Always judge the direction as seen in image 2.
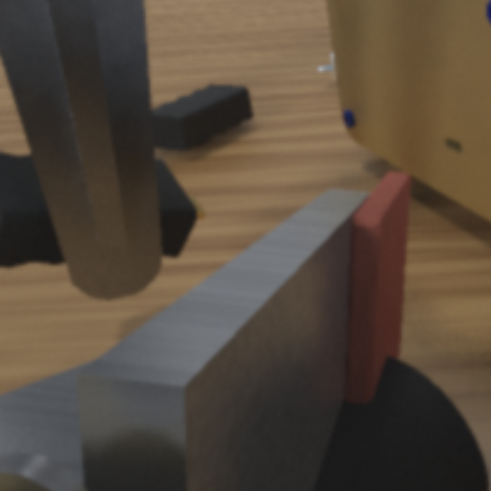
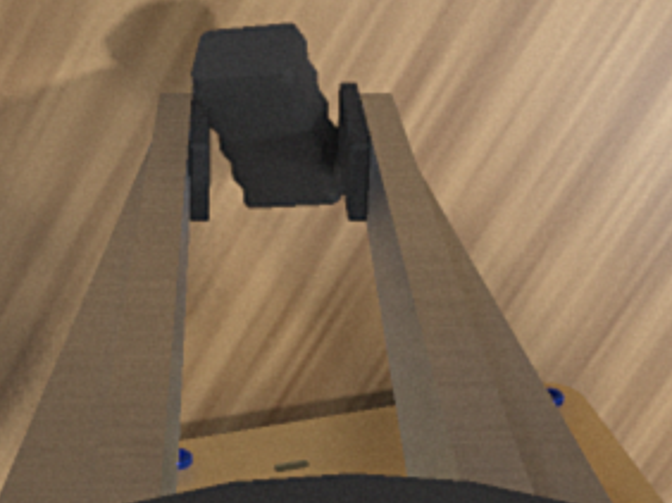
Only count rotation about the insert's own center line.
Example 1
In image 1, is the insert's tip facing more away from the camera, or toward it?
Away

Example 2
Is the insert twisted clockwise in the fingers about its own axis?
Yes
